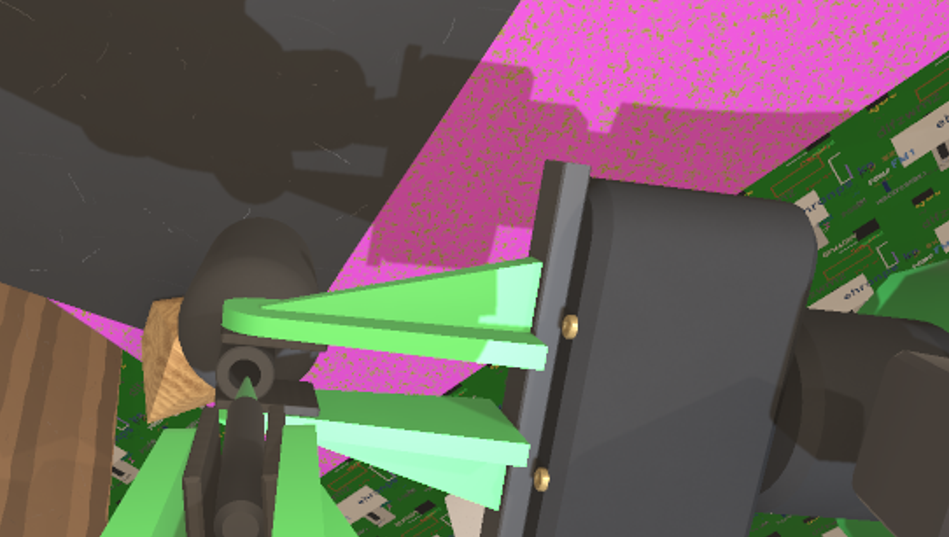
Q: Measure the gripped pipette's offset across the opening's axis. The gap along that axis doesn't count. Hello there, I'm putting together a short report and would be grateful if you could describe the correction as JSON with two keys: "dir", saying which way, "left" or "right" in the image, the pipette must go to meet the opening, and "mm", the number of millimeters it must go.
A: {"dir": "left", "mm": 1}
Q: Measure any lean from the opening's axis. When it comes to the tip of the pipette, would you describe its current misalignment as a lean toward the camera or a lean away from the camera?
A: Away
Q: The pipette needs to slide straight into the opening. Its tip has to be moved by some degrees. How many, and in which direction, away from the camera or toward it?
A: 4 degrees, toward the camera.
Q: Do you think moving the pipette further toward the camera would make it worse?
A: Yes
